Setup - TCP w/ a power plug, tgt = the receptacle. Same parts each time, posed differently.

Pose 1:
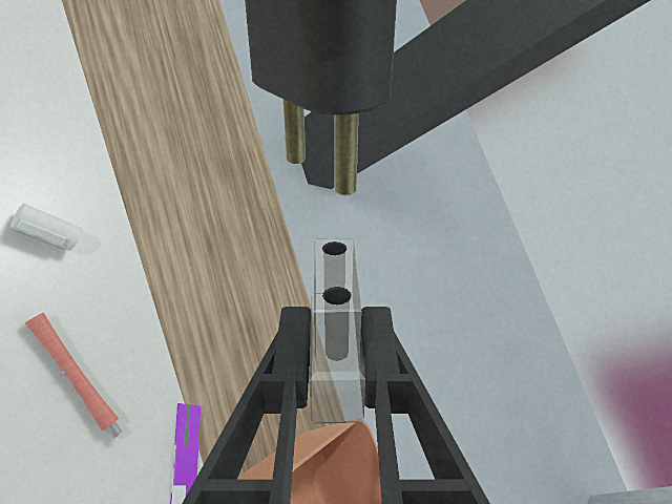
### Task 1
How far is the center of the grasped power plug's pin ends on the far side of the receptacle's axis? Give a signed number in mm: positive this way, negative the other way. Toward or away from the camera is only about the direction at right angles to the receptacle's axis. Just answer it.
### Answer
+2
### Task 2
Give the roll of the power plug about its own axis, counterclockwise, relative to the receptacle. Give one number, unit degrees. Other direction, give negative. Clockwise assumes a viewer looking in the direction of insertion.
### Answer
+33
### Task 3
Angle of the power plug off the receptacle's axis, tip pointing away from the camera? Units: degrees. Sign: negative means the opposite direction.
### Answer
0
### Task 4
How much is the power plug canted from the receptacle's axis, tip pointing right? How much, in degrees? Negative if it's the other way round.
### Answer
0
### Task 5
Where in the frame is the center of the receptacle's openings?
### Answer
(335, 270)
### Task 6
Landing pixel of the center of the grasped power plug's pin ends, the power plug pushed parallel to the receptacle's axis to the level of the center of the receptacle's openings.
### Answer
(321, 266)

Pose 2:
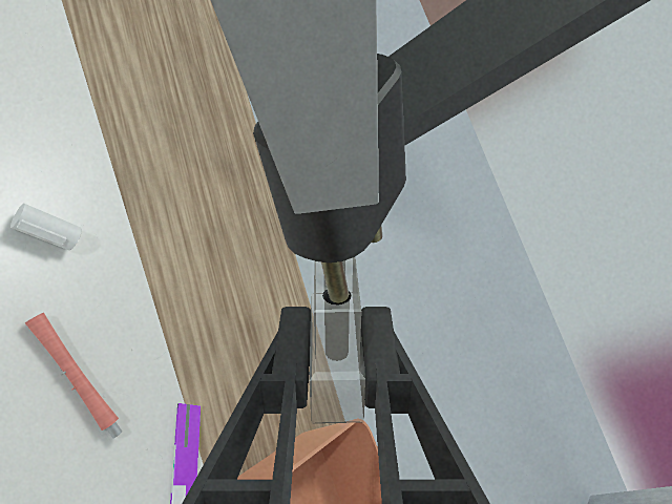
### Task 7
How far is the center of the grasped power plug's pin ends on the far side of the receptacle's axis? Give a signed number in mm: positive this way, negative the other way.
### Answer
-2
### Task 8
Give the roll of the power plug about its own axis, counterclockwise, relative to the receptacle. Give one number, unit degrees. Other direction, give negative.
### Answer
-29
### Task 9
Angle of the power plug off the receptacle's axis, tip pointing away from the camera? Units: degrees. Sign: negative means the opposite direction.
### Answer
+12
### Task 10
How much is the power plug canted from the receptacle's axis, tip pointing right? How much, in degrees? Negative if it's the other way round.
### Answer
+8
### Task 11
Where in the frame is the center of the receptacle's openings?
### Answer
(335, 270)
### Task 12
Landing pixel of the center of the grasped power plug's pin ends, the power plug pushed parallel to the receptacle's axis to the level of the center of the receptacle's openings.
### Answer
(357, 276)

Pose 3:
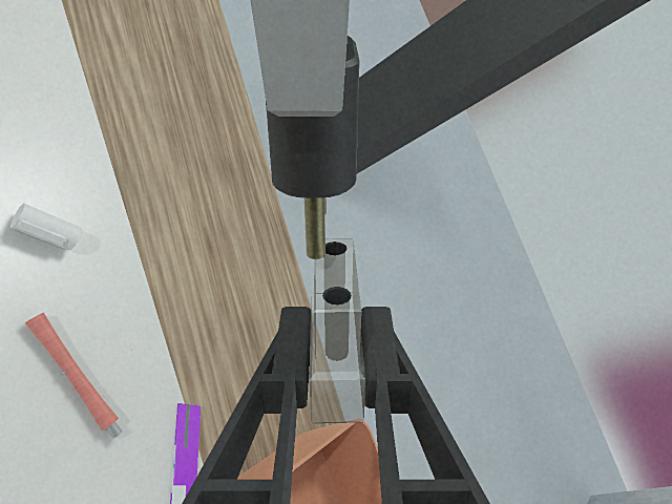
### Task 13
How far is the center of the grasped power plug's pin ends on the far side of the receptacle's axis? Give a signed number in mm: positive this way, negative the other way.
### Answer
+8
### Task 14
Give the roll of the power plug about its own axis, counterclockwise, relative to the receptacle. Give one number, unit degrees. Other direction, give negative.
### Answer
-1
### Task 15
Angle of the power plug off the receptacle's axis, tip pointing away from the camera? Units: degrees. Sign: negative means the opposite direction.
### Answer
0
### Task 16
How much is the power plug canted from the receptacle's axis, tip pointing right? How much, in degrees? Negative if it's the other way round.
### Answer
0
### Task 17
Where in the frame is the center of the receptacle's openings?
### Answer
(335, 270)
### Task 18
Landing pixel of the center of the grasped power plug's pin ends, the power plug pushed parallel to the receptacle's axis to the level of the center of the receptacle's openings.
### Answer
(317, 252)

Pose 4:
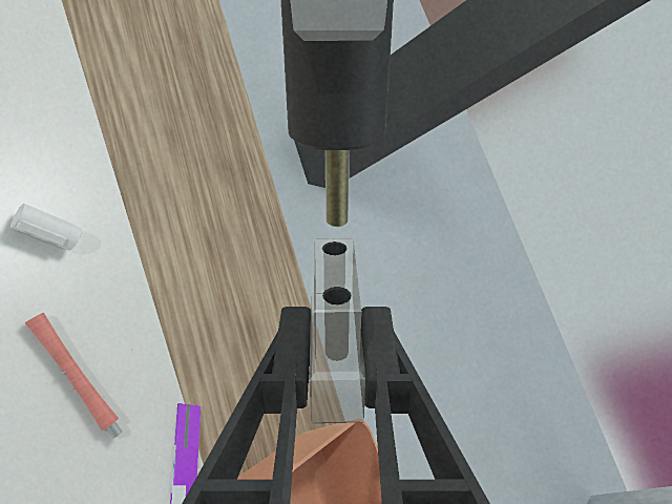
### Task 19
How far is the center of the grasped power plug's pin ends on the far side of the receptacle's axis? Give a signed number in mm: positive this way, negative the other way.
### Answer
0
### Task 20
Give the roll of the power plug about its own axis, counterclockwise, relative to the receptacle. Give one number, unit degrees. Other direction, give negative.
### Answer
0
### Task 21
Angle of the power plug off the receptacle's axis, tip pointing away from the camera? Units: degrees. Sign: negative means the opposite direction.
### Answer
0
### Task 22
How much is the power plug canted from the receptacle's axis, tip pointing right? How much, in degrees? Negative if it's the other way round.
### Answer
0
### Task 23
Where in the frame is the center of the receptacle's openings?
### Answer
(335, 270)
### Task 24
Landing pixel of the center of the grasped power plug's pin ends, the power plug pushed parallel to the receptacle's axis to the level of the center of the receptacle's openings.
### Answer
(335, 270)

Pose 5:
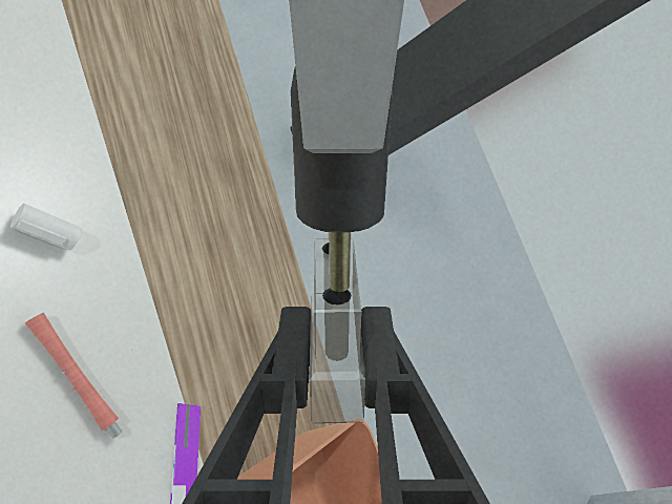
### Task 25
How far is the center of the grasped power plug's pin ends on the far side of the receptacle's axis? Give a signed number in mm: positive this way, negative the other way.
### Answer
0
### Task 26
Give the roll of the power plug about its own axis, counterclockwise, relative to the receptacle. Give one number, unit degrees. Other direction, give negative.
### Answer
0
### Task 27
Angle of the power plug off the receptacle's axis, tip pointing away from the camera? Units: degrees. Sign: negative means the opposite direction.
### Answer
0
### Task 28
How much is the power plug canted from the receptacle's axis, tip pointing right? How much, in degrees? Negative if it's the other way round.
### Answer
0
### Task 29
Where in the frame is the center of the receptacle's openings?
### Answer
(335, 270)
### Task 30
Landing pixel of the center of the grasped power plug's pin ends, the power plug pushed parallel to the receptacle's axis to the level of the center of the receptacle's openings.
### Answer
(338, 270)

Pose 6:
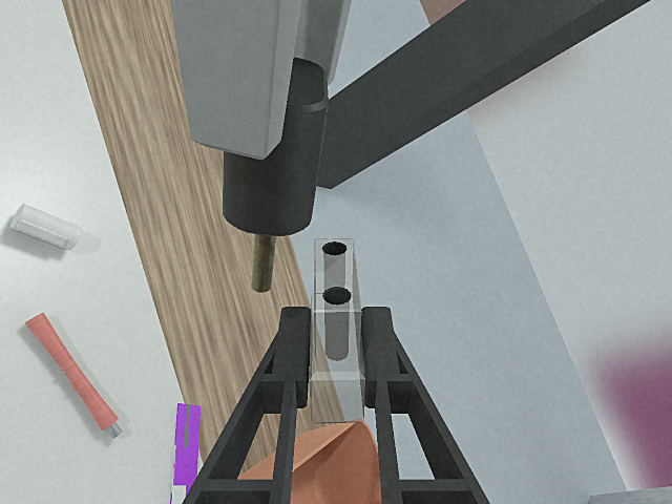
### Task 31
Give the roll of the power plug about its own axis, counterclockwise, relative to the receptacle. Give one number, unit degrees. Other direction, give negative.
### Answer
0
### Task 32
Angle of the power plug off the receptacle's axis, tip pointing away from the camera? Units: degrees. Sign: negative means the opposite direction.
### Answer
+2
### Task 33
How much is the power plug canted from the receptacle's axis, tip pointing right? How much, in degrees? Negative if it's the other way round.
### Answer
-9
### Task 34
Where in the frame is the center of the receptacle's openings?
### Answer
(335, 270)
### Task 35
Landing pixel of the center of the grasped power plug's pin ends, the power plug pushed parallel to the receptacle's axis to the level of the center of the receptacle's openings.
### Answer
(265, 270)

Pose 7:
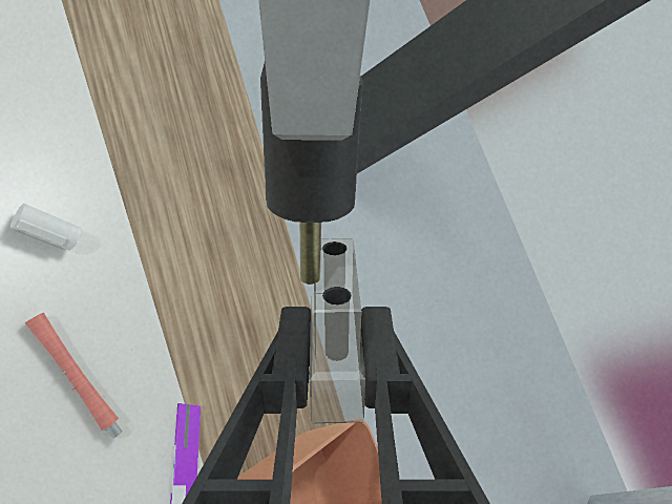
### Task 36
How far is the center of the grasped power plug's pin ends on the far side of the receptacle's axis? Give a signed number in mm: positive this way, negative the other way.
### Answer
+1
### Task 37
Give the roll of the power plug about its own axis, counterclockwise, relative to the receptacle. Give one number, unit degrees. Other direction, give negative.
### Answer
+2
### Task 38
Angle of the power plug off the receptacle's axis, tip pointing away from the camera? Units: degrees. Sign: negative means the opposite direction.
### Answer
-1
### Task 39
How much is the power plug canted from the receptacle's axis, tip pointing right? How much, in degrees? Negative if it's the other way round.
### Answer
-2
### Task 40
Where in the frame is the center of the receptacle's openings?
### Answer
(335, 270)
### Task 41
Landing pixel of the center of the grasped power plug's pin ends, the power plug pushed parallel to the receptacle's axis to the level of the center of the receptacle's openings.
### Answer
(309, 269)

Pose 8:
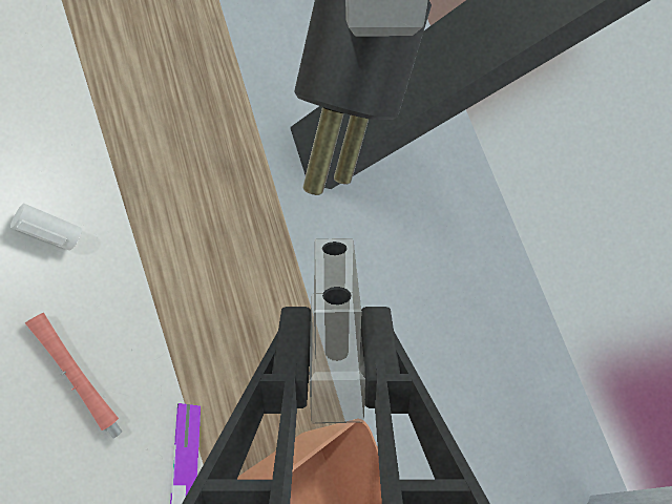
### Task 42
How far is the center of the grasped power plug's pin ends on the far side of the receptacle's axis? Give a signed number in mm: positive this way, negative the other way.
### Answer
+6
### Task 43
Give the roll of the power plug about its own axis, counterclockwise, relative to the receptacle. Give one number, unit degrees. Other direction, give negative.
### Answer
-24
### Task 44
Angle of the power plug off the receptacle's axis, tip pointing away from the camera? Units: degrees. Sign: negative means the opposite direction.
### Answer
-13
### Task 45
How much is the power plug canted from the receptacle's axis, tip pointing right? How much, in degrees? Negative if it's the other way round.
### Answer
-15
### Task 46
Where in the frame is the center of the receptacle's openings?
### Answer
(335, 270)
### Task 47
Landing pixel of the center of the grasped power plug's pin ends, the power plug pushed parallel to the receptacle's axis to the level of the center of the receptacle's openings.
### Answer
(328, 255)
